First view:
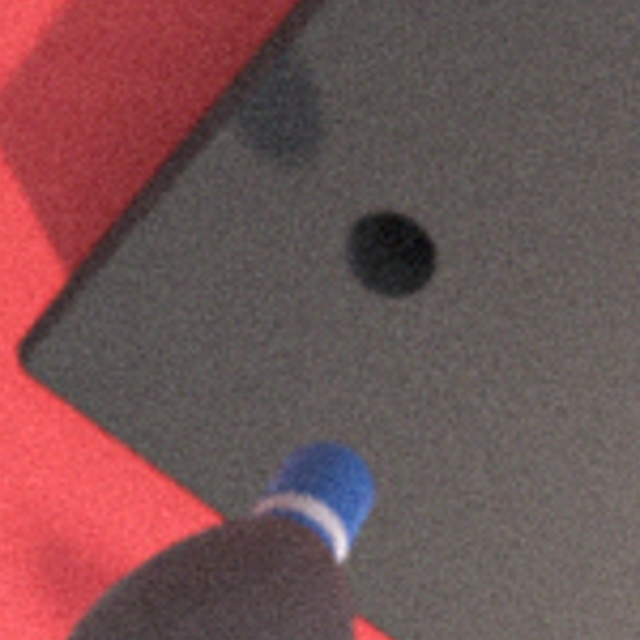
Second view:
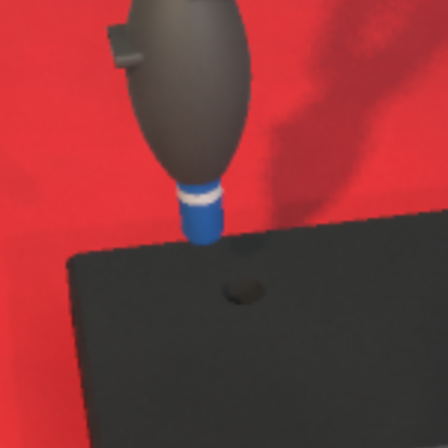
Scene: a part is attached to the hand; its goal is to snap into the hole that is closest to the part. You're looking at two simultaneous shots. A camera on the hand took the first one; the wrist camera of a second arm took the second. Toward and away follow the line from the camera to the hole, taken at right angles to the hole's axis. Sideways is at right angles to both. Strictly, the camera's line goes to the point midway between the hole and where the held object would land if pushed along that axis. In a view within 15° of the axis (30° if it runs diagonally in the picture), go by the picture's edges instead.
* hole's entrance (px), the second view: x=243, y=290
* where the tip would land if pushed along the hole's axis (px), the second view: x=204, y=317
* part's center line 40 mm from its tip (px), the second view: x=184, y=26
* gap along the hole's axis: 19 mm
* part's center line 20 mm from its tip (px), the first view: x=250, y=618
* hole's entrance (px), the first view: x=390, y=255
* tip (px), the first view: x=332, y=475
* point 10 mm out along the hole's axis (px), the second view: x=244, y=248
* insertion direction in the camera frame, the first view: [0.03, -0.49, 0.87]
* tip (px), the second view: x=203, y=234
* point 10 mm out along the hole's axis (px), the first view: x=363, y=307

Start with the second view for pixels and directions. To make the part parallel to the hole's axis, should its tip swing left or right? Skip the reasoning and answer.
left

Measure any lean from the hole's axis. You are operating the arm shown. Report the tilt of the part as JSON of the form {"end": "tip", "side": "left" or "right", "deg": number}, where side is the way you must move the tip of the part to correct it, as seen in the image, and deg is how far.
{"end": "tip", "side": "left", "deg": 4}
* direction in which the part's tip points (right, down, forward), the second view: [0.09, 0.79, 0.61]

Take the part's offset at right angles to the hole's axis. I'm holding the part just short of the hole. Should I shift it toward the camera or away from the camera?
I should shift it away from the camera.

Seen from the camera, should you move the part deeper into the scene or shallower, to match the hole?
Deeper
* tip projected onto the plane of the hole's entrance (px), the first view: x=385, y=364
